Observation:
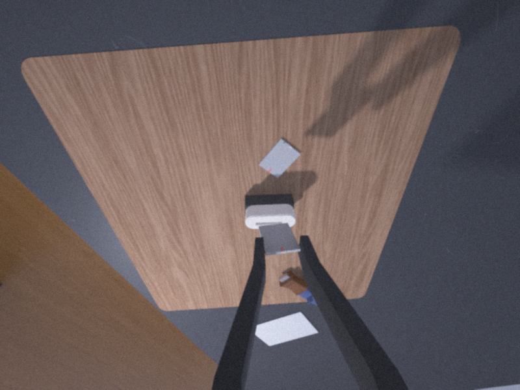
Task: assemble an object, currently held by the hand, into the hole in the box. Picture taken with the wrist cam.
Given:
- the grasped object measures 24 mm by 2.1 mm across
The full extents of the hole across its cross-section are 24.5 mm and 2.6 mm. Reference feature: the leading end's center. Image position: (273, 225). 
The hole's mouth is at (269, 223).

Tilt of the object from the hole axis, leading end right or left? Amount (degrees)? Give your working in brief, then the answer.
Leading end at (273, 225)
30 mm back along its center line: (282, 250)
If it were straight, that would be at (277, 255)
The difference has a component of 5.9 px right
At about 1.47 px/mm, that's 5.9 / 1.47 = 4.0 mm
Its rear end leans asin(4.0 / 30) = 8° that way, so its leading end points left
=> 8° left
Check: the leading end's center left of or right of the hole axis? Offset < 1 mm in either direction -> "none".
right
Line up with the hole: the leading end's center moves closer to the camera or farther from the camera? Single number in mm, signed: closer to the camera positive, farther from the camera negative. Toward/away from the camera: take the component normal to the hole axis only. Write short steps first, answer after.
Leading end at (273, 225), hole at (269, 223)
Gap along the axis ≈ 24.0 mm
Pushed straight in, it lands at (270, 206)
Its miss has a component of 16.6 px closer to the camera
Scale that way ≈ 0.84 px/mm
Offset = 16.6 / 0.84 = 19.8 mm
=> -19.8
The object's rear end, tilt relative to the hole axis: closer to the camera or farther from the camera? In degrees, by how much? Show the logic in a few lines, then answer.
If it were straight, the object would be seen about 43° from end-on
It's seen about 36° from end-on
Its rear end leans 43 - 36 = 7° closer to the camera, so its leading end points farther from the camera
=> 7° closer
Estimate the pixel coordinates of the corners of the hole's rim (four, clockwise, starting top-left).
(256, 223), (282, 222), (282, 224), (256, 225)
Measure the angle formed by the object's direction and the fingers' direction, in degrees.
11
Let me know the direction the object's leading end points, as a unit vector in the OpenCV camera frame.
[-0.15, -0.43, 0.89]
